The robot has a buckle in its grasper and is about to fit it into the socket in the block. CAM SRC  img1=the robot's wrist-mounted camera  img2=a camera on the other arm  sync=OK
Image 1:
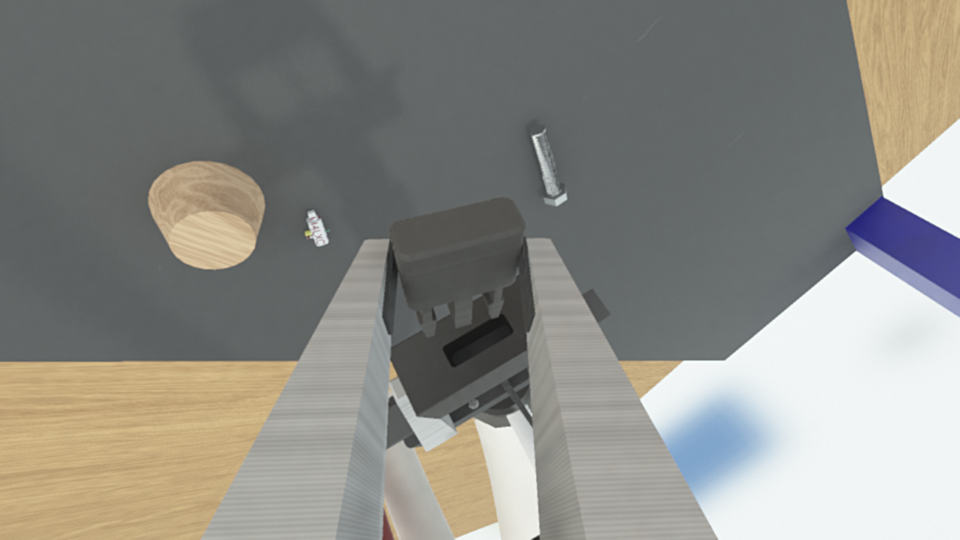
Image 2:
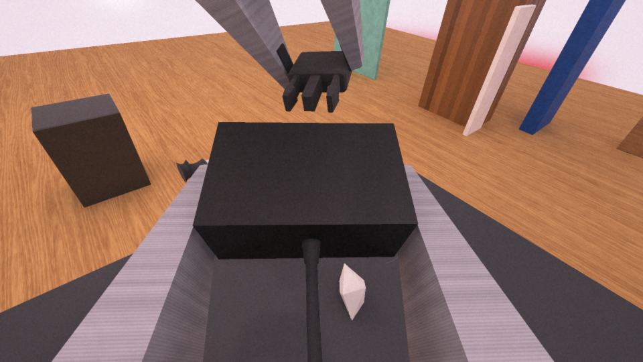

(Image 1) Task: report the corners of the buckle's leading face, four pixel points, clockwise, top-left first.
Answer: (419, 313), (489, 294), (498, 316), (426, 337)
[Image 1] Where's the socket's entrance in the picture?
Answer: (477, 340)
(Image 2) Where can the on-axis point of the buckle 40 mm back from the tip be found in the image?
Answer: (326, 61)
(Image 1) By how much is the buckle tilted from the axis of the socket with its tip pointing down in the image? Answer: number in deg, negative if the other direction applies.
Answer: 13
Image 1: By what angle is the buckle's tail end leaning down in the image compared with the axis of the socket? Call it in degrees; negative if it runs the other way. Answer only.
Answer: -13
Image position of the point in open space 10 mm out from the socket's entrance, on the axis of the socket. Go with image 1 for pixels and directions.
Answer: (474, 333)
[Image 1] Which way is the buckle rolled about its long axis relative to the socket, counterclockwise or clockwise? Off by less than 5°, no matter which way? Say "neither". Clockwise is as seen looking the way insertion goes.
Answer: Clockwise
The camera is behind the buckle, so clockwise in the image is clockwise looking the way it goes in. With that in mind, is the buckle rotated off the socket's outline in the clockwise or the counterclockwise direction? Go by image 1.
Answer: It's rotated off in the clockwise direction.
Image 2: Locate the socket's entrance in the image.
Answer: (310, 145)
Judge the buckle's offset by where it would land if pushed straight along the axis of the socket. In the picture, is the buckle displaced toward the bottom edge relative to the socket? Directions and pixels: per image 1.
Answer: No
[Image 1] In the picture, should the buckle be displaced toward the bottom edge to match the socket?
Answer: Yes
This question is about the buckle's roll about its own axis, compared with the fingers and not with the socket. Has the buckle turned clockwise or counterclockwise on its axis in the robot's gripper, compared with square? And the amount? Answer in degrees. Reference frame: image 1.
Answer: Counterclockwise, 17°
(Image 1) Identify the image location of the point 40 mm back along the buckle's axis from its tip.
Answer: (458, 225)
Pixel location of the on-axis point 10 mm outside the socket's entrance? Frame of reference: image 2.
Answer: (310, 126)
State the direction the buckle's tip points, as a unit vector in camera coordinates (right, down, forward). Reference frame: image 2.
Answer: [-0.20, 0.73, -0.66]
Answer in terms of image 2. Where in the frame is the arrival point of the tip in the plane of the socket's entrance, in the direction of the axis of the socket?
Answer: (307, 151)
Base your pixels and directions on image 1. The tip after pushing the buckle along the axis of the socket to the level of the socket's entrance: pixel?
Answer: (471, 334)
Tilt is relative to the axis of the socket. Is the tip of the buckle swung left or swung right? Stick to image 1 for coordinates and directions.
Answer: It's swung left.
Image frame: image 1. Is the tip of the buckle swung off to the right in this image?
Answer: No.
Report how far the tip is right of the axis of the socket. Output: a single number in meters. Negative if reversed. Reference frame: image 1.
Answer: -0.0023
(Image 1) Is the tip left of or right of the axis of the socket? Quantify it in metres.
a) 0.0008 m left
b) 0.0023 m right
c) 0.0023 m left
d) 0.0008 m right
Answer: c
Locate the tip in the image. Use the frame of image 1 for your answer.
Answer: (459, 315)
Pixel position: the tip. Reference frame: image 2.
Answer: (307, 104)
